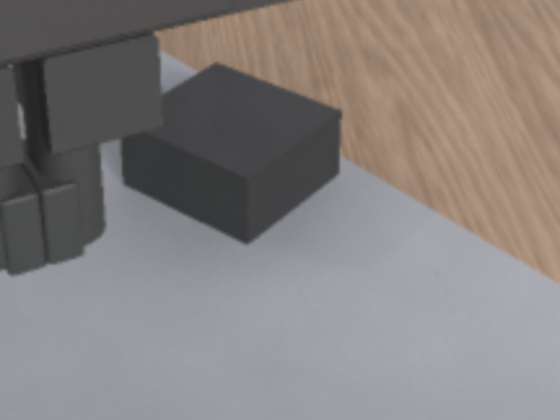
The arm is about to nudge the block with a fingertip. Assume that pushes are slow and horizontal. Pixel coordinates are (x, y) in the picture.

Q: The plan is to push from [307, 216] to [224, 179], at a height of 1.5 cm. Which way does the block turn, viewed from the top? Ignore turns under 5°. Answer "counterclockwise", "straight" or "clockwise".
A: clockwise
